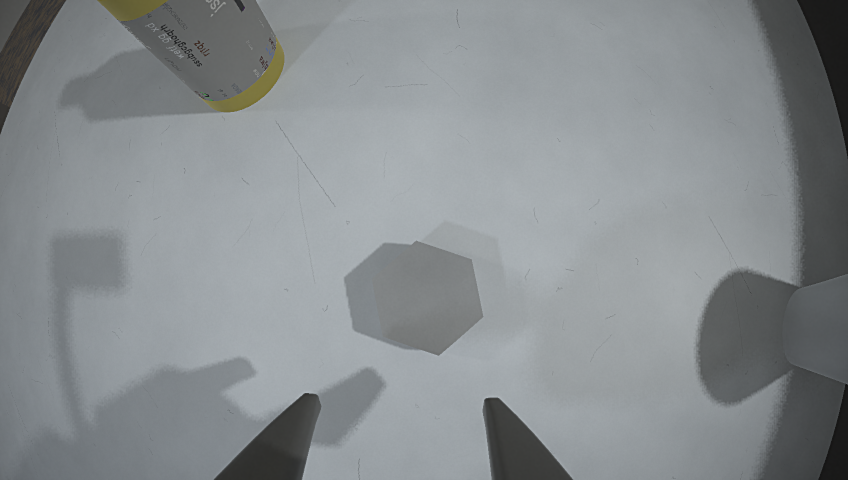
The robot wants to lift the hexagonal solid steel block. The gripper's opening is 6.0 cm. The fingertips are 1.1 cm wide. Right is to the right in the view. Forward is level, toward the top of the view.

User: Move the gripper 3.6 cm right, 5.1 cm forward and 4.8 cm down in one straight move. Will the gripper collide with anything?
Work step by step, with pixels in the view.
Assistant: Path of the gripper's tip: [400, 405] to [481, 272]
Height above the table: 4.3 cm to -0.5 cm
After 4.4 cm, a finger hits the hexagonal solid steel block at [381, 328].
Answer: Yes.

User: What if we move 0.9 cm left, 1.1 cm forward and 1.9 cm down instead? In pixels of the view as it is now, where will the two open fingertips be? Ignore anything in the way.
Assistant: [312, 362] and [455, 367]

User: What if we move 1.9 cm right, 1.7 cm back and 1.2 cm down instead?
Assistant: [375, 434] and [523, 432]
